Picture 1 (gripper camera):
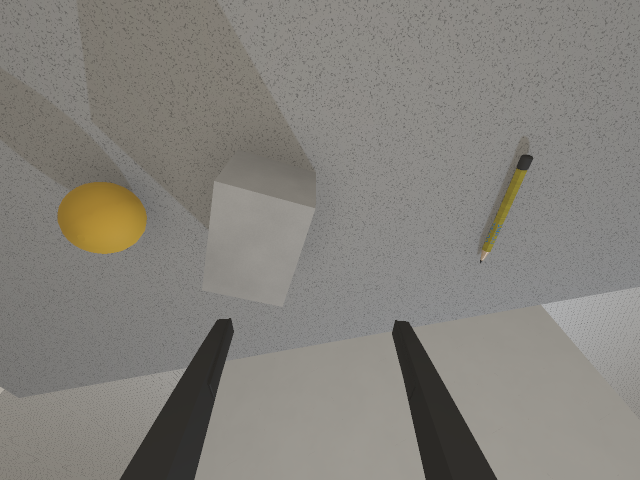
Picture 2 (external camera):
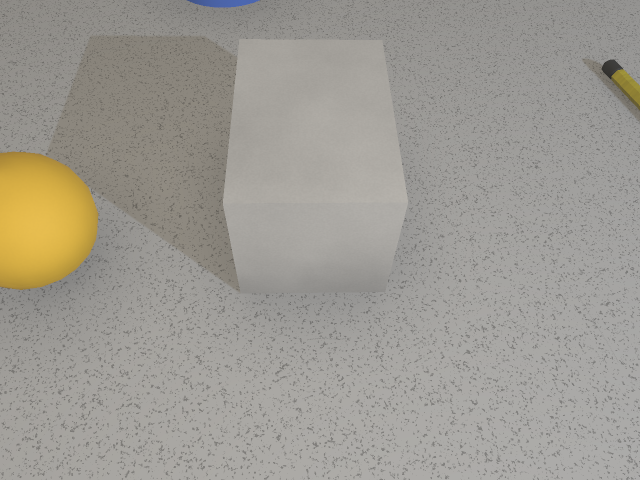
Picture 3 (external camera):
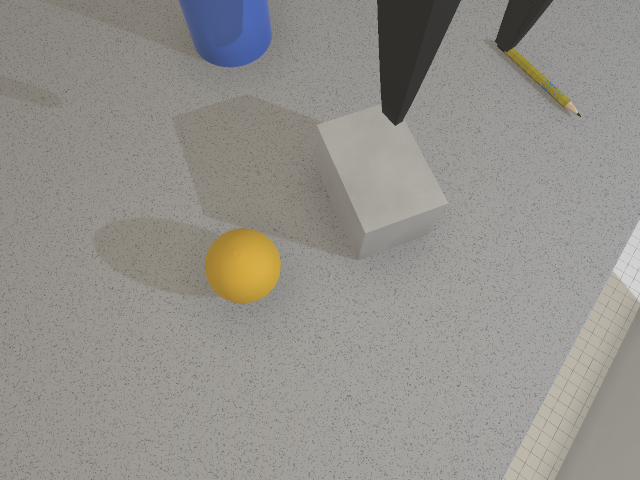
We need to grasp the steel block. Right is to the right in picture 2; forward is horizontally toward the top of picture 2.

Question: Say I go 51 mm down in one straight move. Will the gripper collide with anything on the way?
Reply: No.
